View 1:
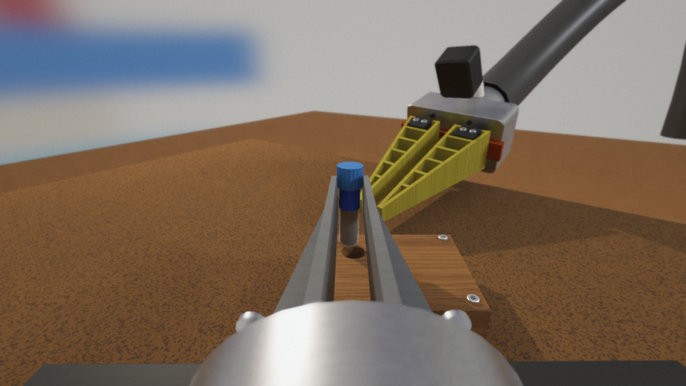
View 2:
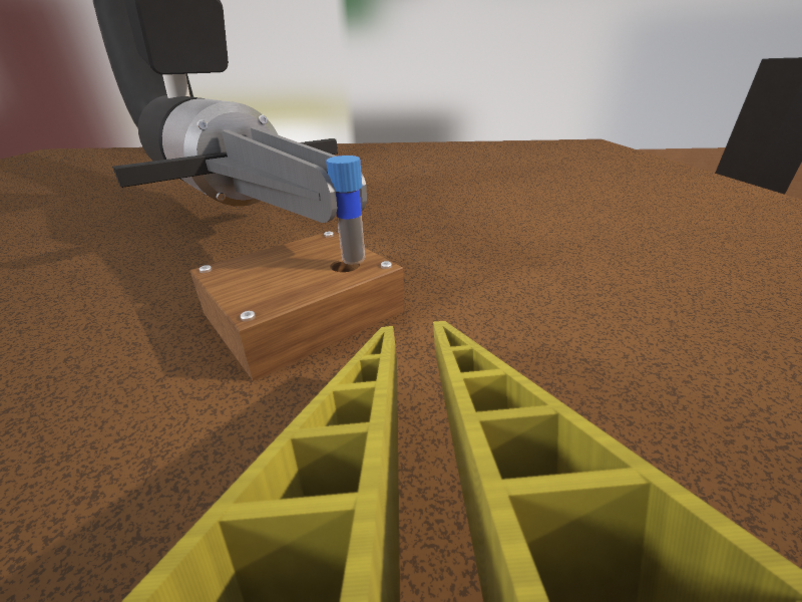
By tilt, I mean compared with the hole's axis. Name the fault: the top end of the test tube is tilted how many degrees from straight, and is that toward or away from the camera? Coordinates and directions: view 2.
2 degrees toward the camera
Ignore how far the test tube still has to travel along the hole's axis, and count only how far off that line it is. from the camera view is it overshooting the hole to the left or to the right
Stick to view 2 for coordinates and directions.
to the right
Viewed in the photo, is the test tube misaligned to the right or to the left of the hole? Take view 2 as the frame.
Right
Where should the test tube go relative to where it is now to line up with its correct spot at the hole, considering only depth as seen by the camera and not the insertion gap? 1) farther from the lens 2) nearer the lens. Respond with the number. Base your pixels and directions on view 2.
1
